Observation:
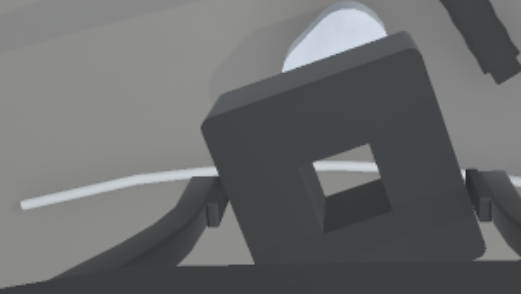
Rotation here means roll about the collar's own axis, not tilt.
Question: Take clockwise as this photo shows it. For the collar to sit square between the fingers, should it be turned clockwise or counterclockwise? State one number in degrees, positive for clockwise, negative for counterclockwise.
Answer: +18
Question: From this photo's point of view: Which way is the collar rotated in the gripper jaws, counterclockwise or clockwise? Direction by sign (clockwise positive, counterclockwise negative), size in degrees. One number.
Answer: -18
